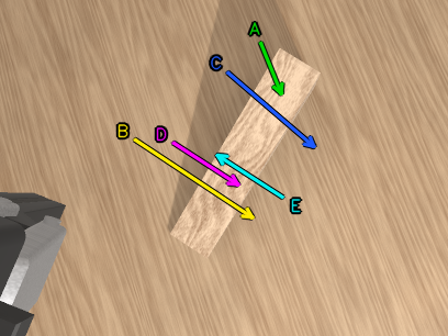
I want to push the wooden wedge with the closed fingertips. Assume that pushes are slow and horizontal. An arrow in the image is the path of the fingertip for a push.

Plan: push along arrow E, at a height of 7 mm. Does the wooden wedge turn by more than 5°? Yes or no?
Yes

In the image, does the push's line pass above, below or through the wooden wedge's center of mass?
Below it

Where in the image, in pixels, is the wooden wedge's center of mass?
(259, 132)

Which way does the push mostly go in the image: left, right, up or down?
left

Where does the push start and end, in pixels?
From (282, 197) to (217, 155)
